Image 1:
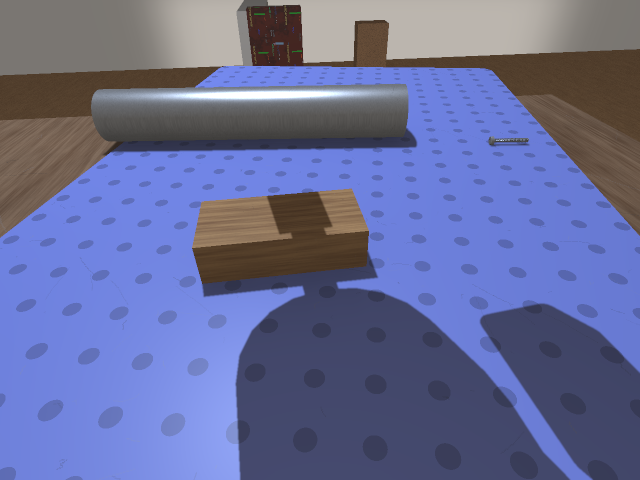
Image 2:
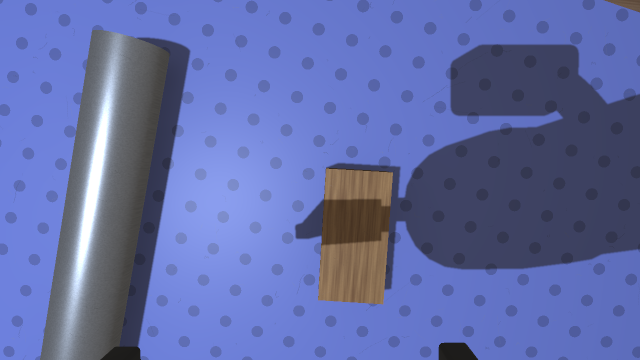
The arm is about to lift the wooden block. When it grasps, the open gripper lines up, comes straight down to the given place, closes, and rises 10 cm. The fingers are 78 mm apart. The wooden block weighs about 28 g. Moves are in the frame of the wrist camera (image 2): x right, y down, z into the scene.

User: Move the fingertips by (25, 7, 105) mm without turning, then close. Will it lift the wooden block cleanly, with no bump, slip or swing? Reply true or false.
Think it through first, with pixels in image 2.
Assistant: Open fingertips: (280, 276) and (418, 274)
Their height above the table: 6 mm
Way in: clear.
The fingers overlap it by 13 mm from their tips.
Width at the pads: 34 mm
Once gripped, the pads press on it about 5° from head-on.
Weight: about 28 g
Center of mass: (353, 233), 25 mm horizontally from the middle of where it's gripped
The pads can hold that.
Answer: true
